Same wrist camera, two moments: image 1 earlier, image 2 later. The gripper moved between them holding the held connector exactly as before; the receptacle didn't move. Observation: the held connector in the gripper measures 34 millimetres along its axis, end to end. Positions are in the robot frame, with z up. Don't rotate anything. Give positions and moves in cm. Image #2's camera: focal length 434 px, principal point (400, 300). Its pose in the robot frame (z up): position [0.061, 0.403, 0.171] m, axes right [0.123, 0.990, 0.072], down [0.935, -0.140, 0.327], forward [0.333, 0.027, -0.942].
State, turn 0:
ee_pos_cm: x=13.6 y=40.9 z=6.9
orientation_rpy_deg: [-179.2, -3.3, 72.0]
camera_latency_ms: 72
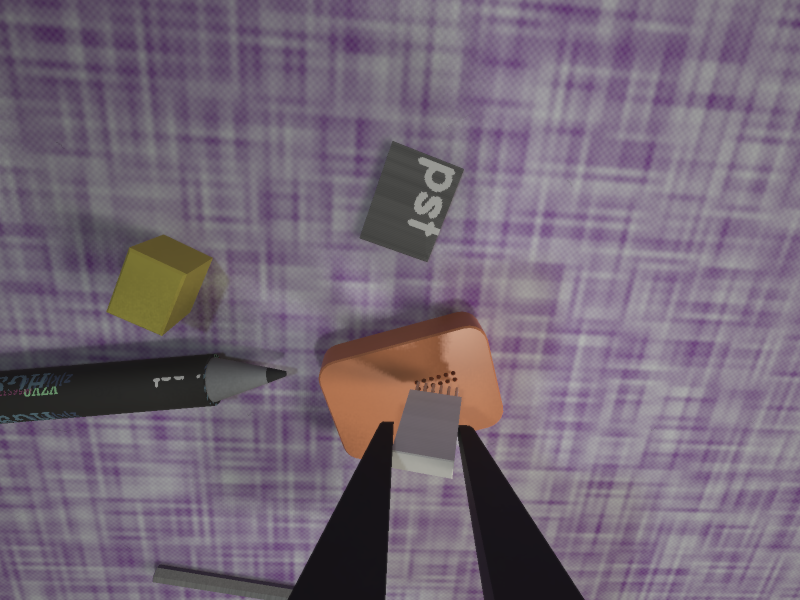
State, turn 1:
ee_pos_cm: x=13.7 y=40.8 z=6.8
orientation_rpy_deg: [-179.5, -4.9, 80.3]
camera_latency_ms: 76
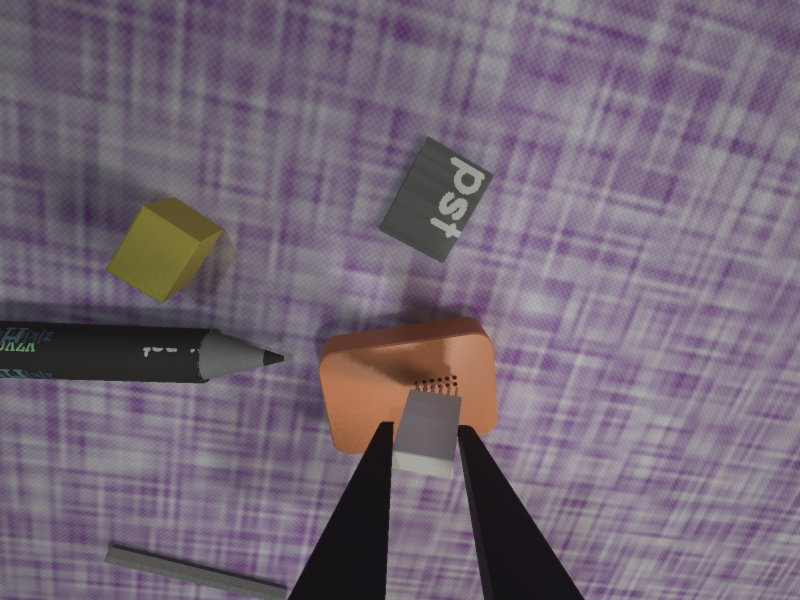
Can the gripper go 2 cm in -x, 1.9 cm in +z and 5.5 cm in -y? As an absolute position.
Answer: x=11.7 y=35.3 z=8.7
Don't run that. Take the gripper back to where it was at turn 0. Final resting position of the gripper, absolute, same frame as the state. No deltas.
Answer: x=13.6 y=40.9 z=6.9
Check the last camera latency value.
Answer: 76 ms
